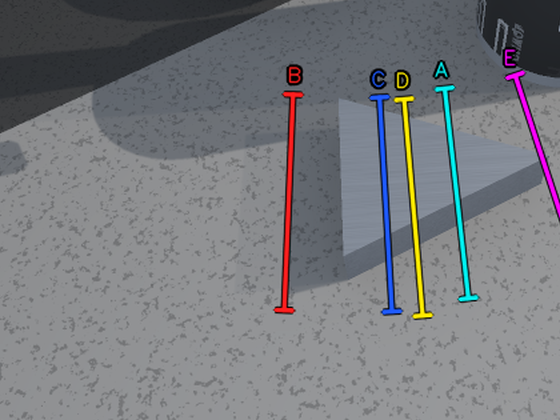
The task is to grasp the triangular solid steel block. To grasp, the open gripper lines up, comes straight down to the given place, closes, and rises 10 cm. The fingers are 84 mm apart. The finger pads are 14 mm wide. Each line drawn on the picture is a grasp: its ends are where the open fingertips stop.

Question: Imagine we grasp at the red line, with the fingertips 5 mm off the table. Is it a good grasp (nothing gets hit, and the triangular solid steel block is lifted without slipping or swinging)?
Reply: No.
